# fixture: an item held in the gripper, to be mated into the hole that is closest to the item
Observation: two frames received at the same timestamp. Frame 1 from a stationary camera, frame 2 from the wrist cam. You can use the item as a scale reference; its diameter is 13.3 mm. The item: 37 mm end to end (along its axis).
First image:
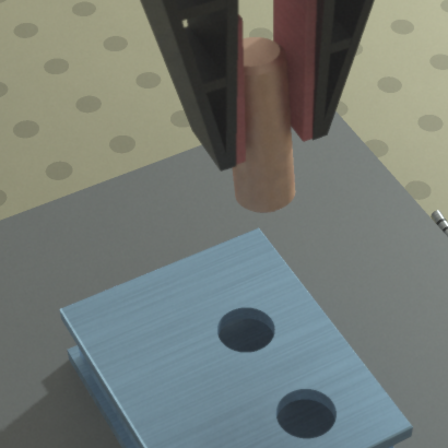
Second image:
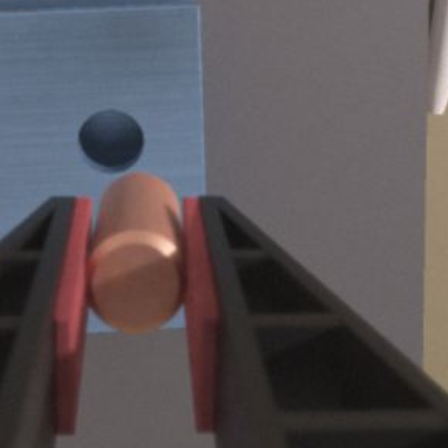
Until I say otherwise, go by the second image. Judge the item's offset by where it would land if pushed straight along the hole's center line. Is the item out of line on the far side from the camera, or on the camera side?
On the camera side, 2.0 mm.

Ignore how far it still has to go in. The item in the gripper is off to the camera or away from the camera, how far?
To the camera, 2.0 mm.

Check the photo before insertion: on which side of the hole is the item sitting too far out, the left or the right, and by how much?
The right, 5.9 mm

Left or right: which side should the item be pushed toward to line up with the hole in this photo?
left

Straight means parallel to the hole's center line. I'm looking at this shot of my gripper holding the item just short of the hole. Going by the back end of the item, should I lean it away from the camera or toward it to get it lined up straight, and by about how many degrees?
Away from the camera, 8°

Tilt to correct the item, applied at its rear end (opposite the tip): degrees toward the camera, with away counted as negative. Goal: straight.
-8°
